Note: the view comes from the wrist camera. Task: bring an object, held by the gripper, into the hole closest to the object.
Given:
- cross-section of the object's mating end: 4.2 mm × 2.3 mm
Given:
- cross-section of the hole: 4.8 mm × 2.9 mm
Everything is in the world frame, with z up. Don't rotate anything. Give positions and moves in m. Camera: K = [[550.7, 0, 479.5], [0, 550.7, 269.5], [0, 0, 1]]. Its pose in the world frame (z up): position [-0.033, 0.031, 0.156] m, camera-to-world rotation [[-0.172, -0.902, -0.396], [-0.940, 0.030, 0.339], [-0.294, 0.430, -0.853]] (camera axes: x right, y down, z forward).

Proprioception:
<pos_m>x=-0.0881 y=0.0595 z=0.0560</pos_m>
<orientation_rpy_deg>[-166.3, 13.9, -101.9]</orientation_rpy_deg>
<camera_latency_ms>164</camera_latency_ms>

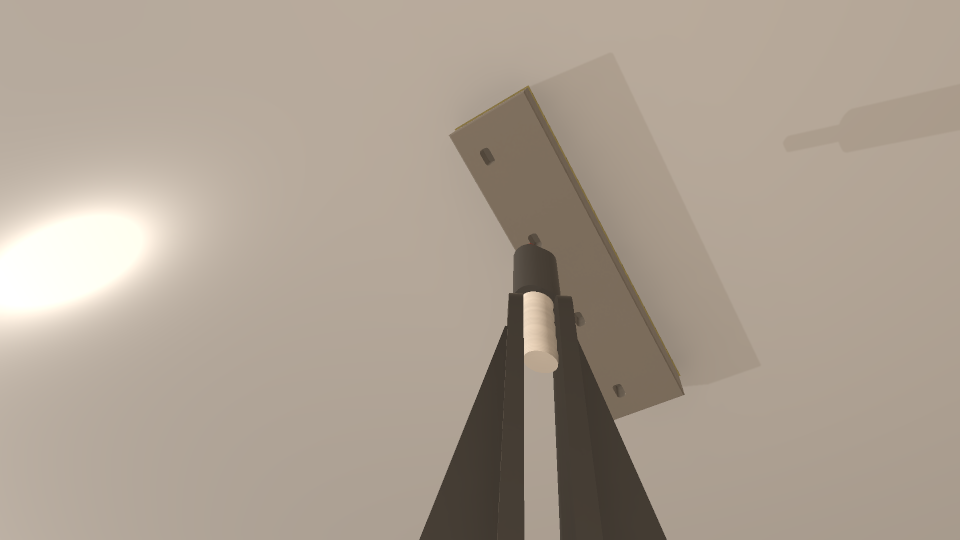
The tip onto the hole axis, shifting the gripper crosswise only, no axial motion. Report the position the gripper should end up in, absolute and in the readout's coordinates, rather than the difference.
x=-0.0918 y=0.0609 z=0.0564

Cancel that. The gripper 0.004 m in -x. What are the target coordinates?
x=-0.0921 y=0.0595 z=0.0560

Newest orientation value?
[-166.3, 13.9, -101.9]
